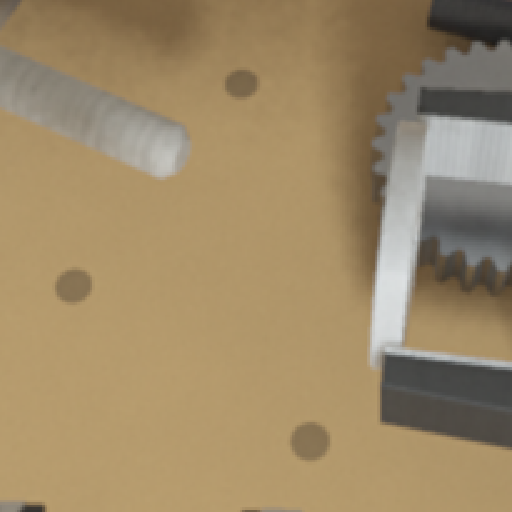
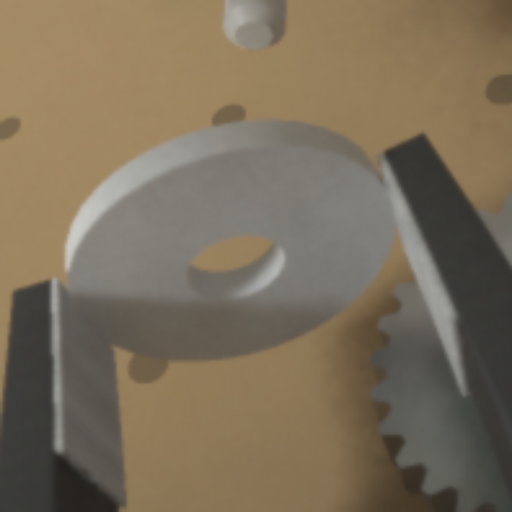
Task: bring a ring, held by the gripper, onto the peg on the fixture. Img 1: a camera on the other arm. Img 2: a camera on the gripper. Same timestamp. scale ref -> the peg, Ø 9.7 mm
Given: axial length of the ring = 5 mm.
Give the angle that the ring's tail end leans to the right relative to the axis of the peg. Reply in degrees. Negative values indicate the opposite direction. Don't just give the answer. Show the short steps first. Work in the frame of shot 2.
Leading end at (228, 240)
10 mm back along its center line: (244, 305)
If it were straight, that would be at (218, 311)
The difference has a component of 24.4 px to the right
At about 8.78 px/mm, that's 24.4 / 8.78 = 2.8 mm
Its tail end leans asin(2.8 / 10) = 16° that way, so its leading end points to the left
Answer: +16
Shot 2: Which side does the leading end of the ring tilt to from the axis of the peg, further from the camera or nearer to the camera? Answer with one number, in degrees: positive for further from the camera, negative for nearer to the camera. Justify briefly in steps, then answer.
If it were straight, the ring would be seen about 57° from end-on
It's seen about 50° from end-on
Its tail end leans 57 - 50 = 7° nearer to the camera, so its leading end points further from the camera
Answer: +7
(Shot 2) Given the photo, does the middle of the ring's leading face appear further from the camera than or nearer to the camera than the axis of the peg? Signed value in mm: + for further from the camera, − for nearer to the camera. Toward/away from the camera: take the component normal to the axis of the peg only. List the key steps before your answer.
Shot 2: leading end at (228, 240), peg at (253, 35)
Shot 1: leading end at (386, 245), peg at (182, 156)
Let g be the gap along the axis, d the offset away from shot 2's camera, and s the offset to the right in shot 2
s ≈ -0.4 mm
In shot 2 it looks 25.0 mm out along the axis: 0.68 g + 0.73 d = 25.0
In shot 1 it looks 34.8 mm out along the axis: 0.94 g + 0.23 d + 0.23 s = 34.8
Solving: g = 37.2 mm, d = -0.4 mm
Answer: -0.4
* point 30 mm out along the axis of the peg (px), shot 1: (346, 228)
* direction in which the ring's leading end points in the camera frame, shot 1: [-0.99, -0.12, 0.09]
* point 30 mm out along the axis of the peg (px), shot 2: (237, 197)
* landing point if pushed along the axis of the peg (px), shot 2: (251, 33)
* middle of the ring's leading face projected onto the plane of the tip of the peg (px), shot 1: (181, 155)
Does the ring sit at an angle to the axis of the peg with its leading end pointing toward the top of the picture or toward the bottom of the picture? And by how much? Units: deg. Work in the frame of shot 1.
17° down
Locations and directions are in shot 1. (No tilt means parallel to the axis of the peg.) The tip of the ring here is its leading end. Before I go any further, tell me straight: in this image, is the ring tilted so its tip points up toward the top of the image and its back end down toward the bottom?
No
